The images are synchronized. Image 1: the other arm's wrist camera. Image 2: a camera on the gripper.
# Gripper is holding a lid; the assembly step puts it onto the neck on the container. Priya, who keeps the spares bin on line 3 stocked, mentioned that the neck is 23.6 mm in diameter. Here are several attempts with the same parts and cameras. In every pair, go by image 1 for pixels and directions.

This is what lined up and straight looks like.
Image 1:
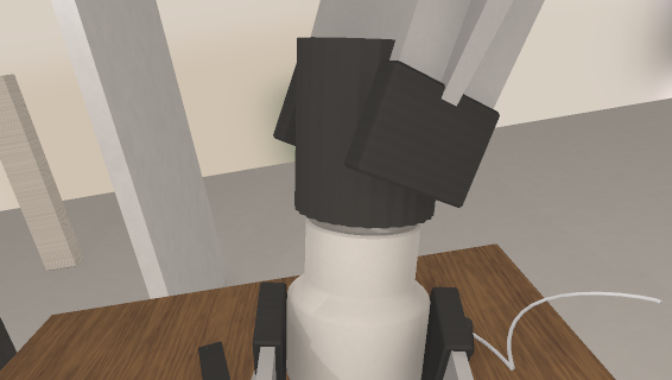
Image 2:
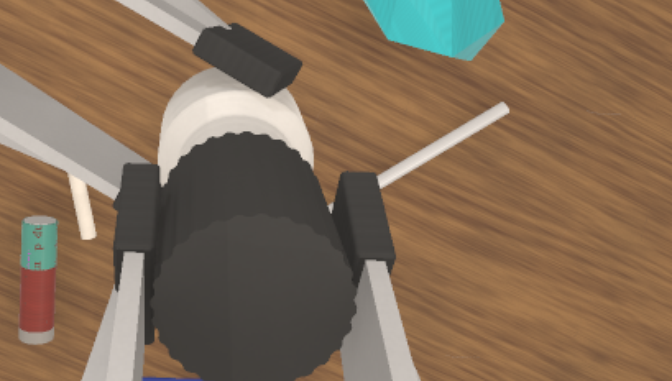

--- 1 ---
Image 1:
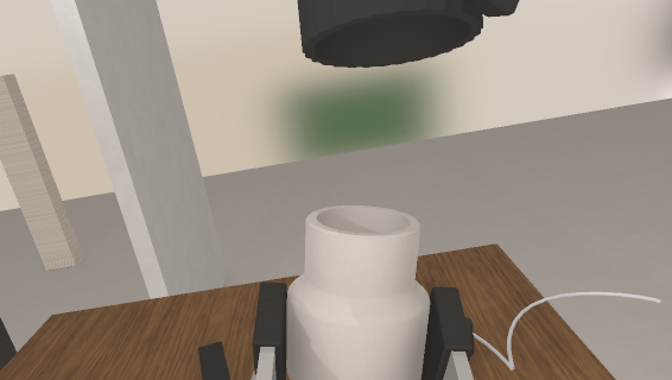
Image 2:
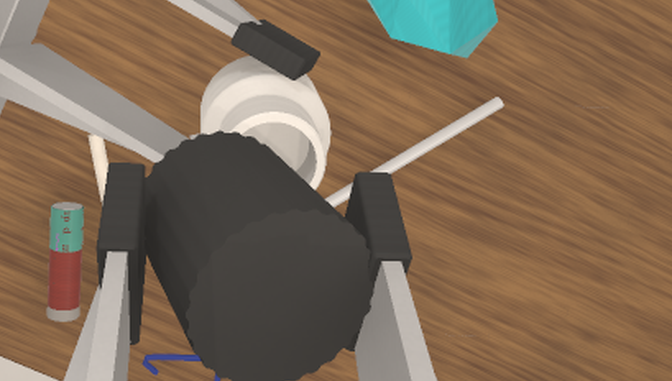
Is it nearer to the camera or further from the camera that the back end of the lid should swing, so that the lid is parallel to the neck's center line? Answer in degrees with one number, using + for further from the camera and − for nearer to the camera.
-14
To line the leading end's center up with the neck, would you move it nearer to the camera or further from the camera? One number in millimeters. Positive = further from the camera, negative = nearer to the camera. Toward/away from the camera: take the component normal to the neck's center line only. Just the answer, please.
14.1
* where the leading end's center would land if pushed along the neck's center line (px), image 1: [376, 240]

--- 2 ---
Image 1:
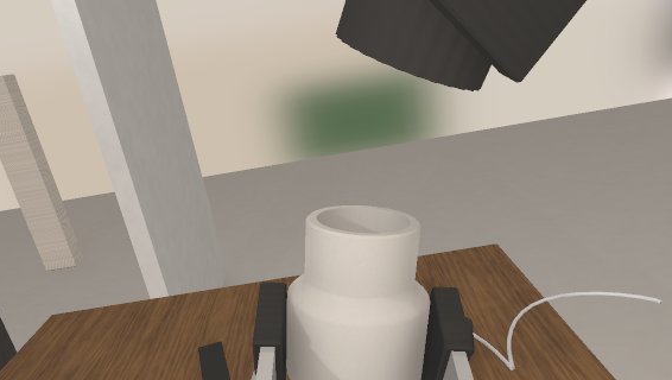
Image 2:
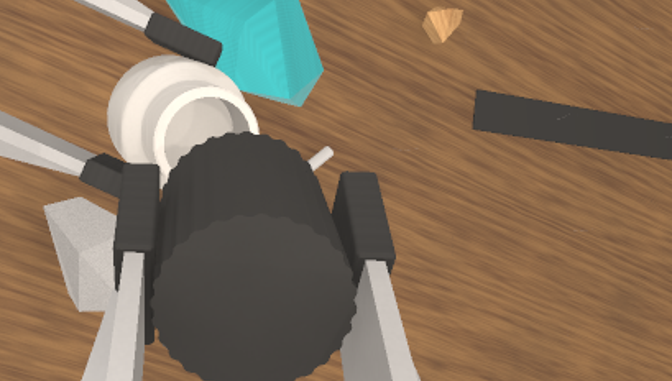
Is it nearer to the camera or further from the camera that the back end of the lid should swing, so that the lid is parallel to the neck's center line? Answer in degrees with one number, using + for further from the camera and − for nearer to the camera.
9
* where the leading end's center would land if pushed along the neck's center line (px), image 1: [394, 221]

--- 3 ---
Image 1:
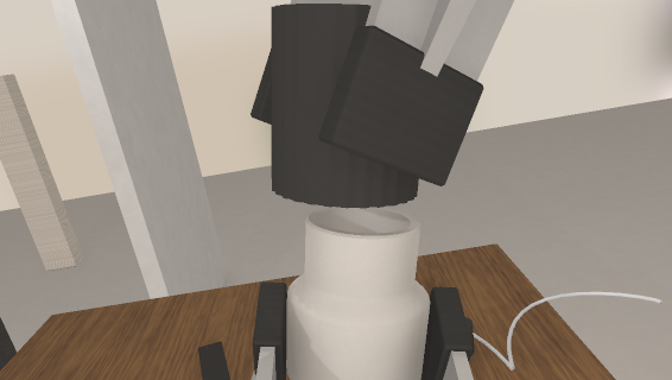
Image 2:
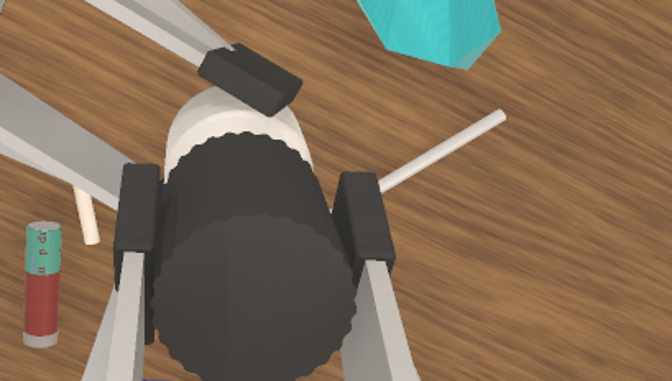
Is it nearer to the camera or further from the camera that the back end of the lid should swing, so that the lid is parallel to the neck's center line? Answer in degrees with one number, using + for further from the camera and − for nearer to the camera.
0
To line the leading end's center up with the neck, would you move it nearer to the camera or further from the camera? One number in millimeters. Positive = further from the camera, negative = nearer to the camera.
3.6
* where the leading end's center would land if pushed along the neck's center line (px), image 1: [342, 223]

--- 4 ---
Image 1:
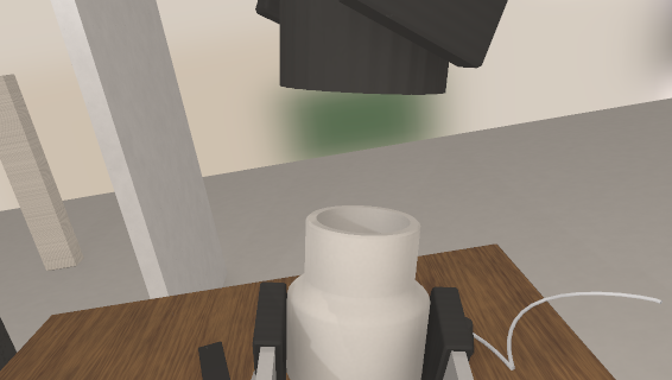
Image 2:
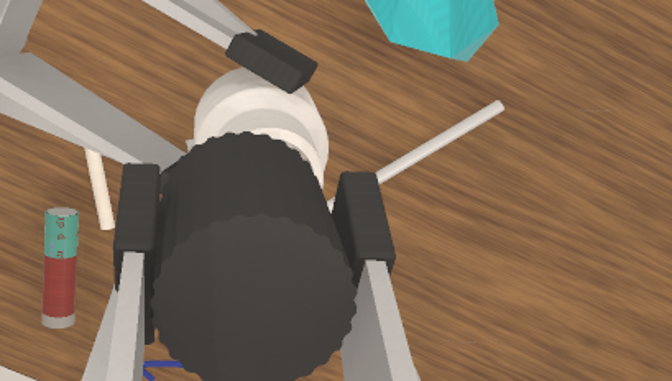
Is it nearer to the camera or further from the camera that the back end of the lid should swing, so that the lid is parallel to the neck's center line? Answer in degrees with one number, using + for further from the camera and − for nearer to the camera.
0
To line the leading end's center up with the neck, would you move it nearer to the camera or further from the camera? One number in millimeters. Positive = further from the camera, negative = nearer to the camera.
9.5
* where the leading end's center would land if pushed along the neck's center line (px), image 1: [353, 232]
